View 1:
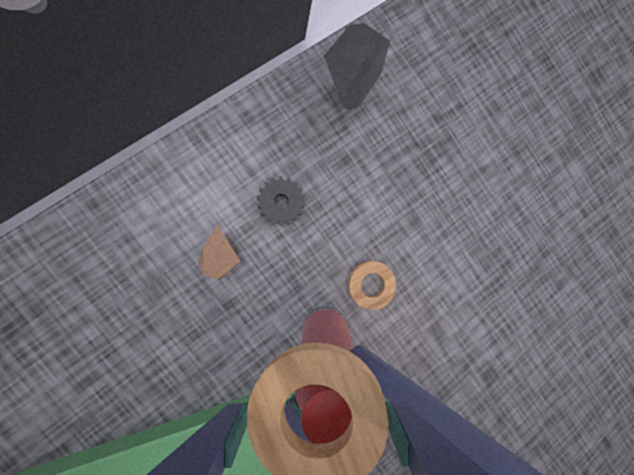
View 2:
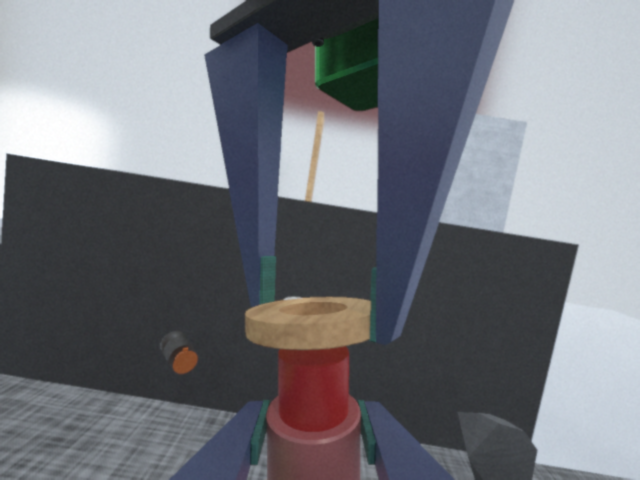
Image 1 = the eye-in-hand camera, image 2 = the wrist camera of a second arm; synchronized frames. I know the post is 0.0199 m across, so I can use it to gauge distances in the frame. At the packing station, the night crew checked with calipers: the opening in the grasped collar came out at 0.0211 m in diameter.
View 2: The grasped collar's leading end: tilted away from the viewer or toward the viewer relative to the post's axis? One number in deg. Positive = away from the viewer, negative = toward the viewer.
-6

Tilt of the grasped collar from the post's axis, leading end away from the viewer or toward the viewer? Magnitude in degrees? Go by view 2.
6° toward
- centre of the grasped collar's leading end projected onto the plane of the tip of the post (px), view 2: (314, 340)
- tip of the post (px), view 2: (313, 350)
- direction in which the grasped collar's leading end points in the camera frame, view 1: [0.08, 0.03, 1.00]
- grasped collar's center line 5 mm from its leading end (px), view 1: (316, 418)
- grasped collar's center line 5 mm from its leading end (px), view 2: (313, 311)
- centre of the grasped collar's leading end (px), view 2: (314, 328)
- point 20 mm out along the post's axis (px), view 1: (336, 471)
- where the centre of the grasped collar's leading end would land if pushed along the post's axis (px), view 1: (318, 401)
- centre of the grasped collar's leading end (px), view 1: (318, 409)
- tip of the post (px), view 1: (332, 420)

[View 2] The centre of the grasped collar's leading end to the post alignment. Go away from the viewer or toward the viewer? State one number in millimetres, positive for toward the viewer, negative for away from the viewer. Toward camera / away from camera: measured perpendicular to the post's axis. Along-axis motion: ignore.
7.5

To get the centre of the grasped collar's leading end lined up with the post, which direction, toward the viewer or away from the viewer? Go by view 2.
toward
